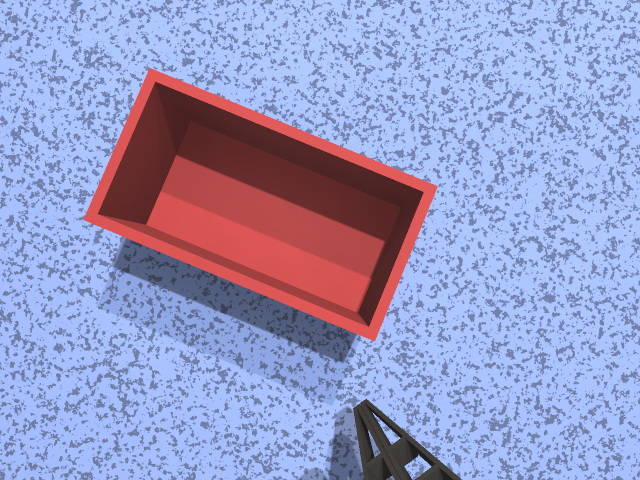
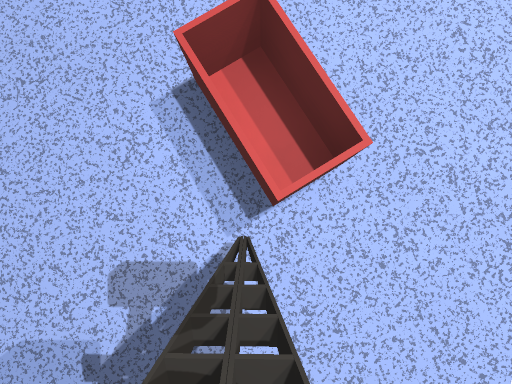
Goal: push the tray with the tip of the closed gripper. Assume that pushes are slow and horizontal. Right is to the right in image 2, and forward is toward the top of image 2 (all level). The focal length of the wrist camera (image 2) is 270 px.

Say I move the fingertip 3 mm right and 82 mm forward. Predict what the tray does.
It slides along with almost no turn.
